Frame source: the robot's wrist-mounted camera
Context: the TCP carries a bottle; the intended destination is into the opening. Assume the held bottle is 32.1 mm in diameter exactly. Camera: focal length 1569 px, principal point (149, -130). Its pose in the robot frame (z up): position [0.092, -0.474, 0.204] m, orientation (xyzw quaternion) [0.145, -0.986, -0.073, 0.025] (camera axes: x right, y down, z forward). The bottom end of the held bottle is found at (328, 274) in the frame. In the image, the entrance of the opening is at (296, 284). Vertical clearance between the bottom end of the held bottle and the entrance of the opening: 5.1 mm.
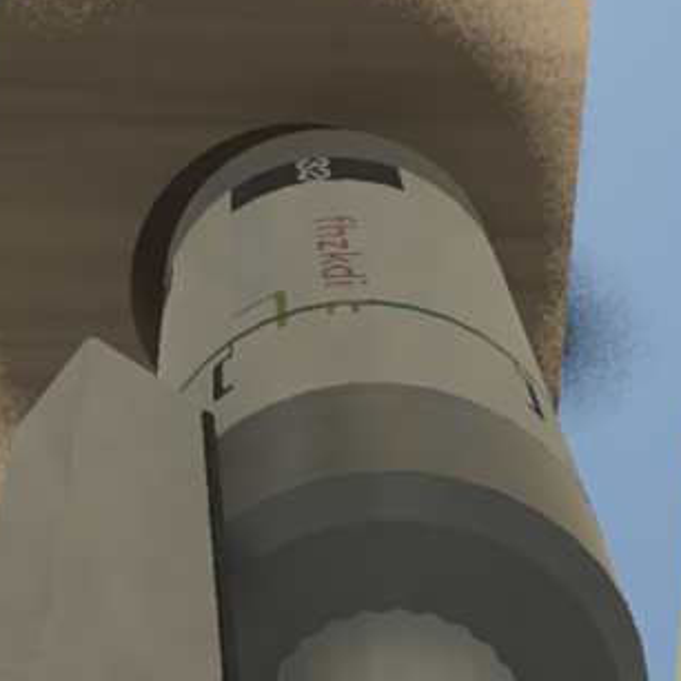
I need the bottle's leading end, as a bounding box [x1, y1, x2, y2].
[187, 141, 470, 402]
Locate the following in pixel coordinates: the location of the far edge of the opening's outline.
(344, 432)
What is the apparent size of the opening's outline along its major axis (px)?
334 px
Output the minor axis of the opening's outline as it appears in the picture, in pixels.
314 px
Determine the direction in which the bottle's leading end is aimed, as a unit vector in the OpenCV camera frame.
[0.05, -0.20, 0.98]
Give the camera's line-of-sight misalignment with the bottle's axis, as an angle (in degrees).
26°
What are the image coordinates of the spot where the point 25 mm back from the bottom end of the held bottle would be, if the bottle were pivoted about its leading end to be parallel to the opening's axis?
(370, 395)
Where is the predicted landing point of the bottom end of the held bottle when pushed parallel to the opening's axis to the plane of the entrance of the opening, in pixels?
(321, 254)
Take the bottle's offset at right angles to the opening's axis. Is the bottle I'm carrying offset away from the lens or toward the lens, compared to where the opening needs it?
It's offset toward the lens.
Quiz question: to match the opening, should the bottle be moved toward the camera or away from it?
Away from it
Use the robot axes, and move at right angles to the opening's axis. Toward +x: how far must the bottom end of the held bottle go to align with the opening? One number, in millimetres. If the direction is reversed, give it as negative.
1.4
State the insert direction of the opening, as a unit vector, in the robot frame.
[0.00, 0.00, -1.00]
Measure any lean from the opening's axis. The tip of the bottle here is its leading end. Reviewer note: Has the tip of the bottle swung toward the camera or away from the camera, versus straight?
The tip has swung 2° toward the camera.
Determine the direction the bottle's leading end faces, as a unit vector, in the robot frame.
[-0.05, -0.07, -1.00]
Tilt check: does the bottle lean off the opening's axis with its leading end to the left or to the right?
right
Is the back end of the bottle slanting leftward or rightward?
It slants leftward.
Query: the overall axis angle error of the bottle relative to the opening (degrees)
5°
